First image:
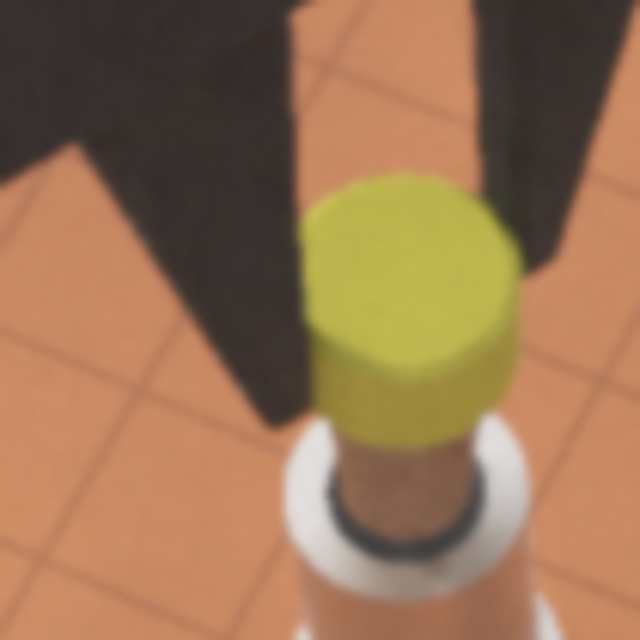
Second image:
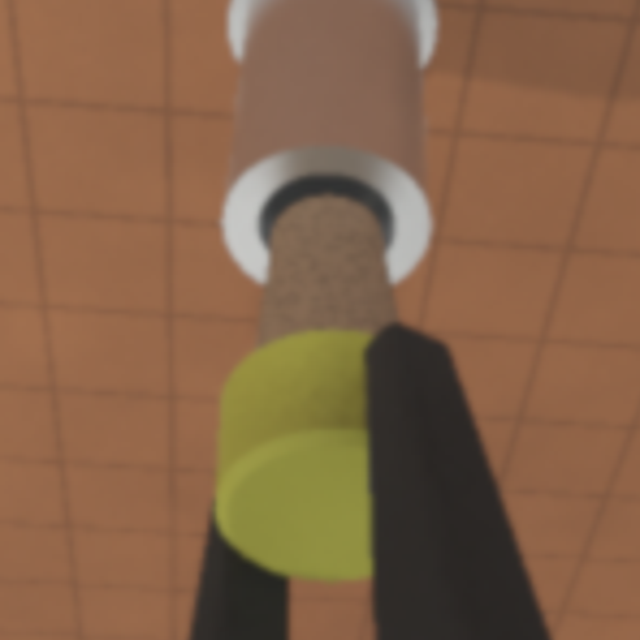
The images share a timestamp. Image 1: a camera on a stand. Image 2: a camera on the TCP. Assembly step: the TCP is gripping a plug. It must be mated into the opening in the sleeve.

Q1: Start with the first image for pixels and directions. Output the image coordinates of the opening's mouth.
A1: (406, 490)
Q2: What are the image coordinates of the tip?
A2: (405, 481)
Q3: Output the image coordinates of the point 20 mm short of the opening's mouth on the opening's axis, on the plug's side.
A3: (393, 391)
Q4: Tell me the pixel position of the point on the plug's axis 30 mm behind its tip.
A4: (403, 319)
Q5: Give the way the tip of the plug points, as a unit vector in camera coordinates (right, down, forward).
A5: [0.02, 0.54, 0.84]
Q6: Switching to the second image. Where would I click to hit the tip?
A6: (326, 240)
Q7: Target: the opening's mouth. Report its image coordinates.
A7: (326, 227)
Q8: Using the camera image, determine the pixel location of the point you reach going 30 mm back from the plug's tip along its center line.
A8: (331, 446)
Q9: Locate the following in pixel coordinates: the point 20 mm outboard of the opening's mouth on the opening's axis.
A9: (322, 361)
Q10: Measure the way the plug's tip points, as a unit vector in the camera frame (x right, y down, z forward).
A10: [-0.02, -0.71, 0.70]
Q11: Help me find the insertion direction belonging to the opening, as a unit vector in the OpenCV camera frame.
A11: [0.02, -0.74, 0.67]
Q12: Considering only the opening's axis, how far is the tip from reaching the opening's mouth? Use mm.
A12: 2.1 mm
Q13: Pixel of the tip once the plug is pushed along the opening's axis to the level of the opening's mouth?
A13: (327, 228)
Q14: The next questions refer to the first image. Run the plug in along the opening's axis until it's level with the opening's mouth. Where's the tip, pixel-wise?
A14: (406, 491)
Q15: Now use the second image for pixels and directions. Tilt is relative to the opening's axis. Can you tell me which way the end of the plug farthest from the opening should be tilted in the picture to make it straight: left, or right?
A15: Left
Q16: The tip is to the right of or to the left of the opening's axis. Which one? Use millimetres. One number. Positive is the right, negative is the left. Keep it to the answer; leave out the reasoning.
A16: 0.1
